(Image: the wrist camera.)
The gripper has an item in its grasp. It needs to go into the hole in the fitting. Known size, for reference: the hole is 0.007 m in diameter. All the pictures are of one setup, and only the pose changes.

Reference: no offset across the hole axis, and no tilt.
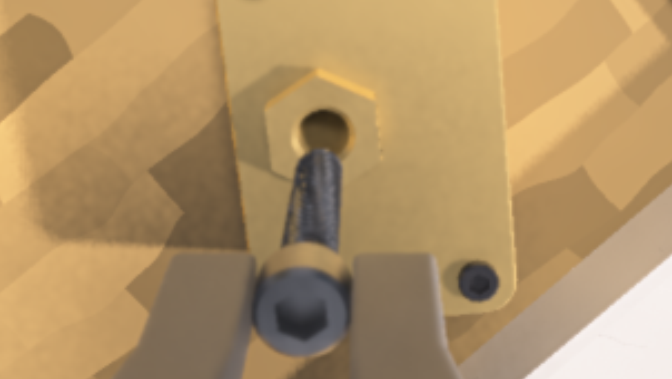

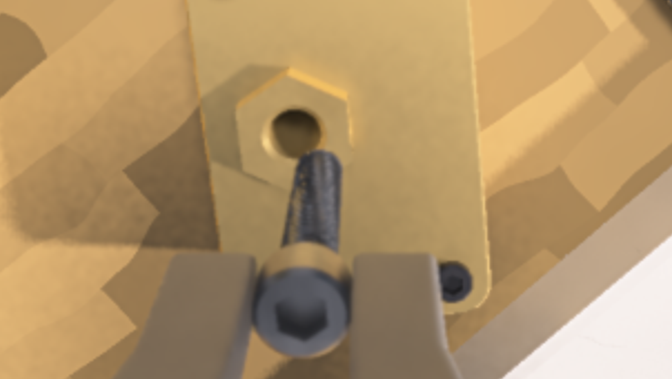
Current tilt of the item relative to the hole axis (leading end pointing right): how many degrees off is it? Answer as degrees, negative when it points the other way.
0
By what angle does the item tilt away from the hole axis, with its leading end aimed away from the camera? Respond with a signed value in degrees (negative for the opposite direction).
0
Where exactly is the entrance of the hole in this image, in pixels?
[294, 136]
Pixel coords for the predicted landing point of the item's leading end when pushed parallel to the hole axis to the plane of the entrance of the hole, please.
[323, 138]
